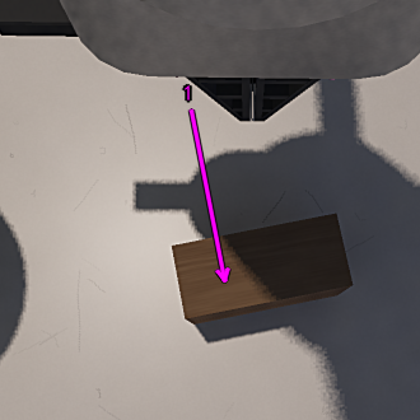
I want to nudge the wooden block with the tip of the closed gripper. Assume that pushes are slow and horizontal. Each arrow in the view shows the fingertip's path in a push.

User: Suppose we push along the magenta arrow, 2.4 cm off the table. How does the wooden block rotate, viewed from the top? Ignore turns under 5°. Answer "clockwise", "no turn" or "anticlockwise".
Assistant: anticlockwise
